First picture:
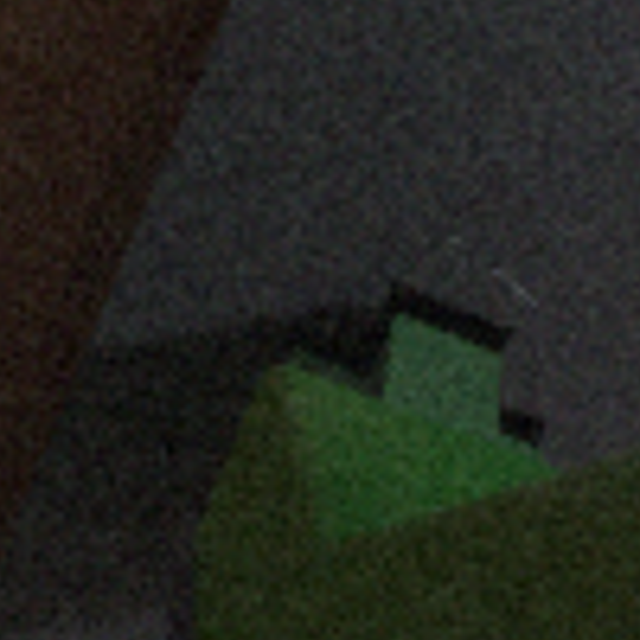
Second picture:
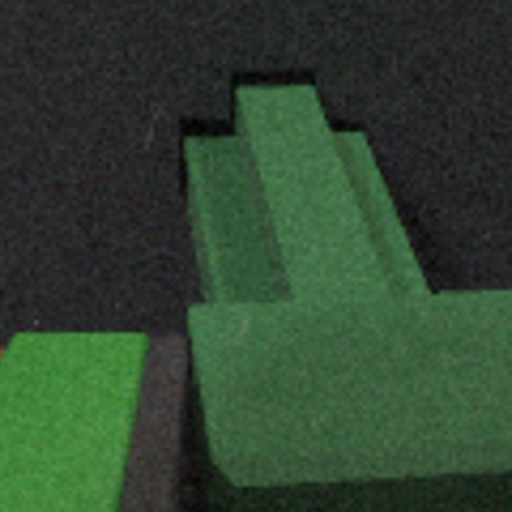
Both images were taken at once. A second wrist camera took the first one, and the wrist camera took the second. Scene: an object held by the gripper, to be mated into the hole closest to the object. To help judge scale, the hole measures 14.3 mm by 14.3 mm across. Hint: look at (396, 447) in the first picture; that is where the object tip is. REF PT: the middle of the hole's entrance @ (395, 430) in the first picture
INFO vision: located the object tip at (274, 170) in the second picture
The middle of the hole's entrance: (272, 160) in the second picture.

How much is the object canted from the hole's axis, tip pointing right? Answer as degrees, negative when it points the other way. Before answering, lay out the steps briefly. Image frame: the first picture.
Tip at (396, 447)
10 mm back along its center line: (384, 530)
If it were straight, that would be at (409, 514)
The difference has a component of 27.9 px left
At about 21.03 px/mm, that's 27.9 / 21.03 = 1.3 mm
Its back end leans asin(1.3 / 10) = 7° that way, so its tip points right
Answer: 7
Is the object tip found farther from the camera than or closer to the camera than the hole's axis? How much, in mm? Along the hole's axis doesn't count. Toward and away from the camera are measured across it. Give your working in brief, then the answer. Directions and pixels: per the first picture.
The first picture: tip at (396, 447), hole at (395, 430)
The second picture: tip at (274, 170), hole at (272, 160)
Let g be the gap along the axis, d the offset away from the first picture's camera, and s the offset to the right in the first picture
s ≈ -0.2 mm
In the first picture it looks 0.9 mm out along the axis: 0.32 g + 0.95 d = 0.9
In the second picture it looks 0.7 mm out along the axis: 0.31 g - 0.57 d - 0.76 s = 0.7
Solving: g = 2.2 mm, d = 0.2 mm
Answer: farther, 0.2 mm
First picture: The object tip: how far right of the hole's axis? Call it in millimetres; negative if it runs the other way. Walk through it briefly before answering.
Tip at (396, 447), hole at (395, 430)
Gap along the axis ≈ 2.3 mm
Pushed straight in, it lands at (393, 433)
Its miss has a component of 3.2 px left
Scale that way ≈ 19.45 px/mm
Offset = 3.2 / 19.45 = 0.2 mm
Answer: -0.2
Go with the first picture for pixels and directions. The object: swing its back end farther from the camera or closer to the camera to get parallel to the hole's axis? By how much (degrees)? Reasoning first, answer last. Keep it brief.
Tip at (396, 447)
10 mm back along its center line: (384, 530)
If it were straight, that would be at (409, 514)
The difference has a component of 11.6 px farther from the camera
At about 19.68 px/mm, that's 11.6 / 19.68 = 0.6 mm
Its back end leans asin(0.6 / 10) = 3° that way, so its tip points closer to the camera
Answer: closer, 3°
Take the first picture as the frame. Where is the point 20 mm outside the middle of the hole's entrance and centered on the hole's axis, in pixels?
(424, 567)
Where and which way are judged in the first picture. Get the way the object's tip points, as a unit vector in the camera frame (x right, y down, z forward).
[0.12, -0.48, 0.87]
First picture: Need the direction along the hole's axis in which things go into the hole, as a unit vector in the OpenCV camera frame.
[0.00, -0.40, 0.92]
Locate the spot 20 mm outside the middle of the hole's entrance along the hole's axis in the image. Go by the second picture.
(268, 252)
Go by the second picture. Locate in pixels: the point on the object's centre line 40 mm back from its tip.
(352, 437)
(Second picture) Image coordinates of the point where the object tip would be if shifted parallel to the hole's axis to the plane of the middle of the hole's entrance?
(275, 160)
